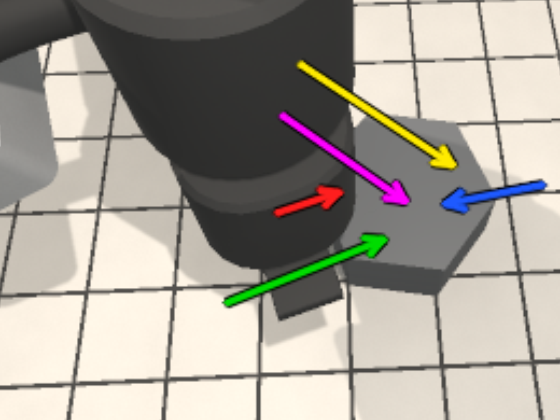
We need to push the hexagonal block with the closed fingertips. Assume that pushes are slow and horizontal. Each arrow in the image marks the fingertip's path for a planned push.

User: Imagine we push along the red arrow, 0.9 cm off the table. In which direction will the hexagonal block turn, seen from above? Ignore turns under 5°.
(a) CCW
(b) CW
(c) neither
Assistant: b
